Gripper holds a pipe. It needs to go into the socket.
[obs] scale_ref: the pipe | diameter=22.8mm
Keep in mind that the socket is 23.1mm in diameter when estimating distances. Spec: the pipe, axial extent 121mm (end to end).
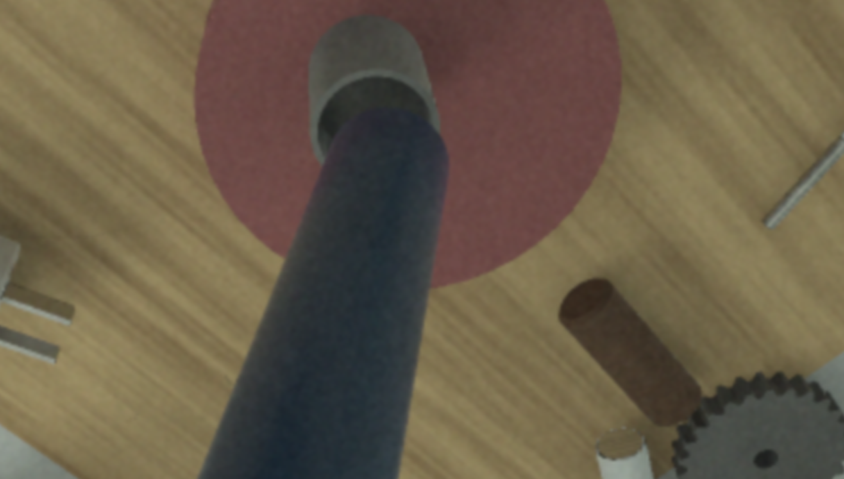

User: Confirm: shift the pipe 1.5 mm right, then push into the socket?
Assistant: No. That move goes the wrong way. Swing the pipe's tail end 10° right and 3° to the far side, pivoting on its tip. Shift the pipe 1.5 mm left. Then push it straight in.
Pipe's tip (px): [388, 165]
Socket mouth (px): [375, 131]
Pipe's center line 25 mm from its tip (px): [371, 224]
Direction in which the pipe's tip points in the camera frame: [0.16, -0.51, 0.85]
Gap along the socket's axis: 17.1 mm
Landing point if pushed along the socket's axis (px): [382, 129]
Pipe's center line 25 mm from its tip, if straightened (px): [398, 227]
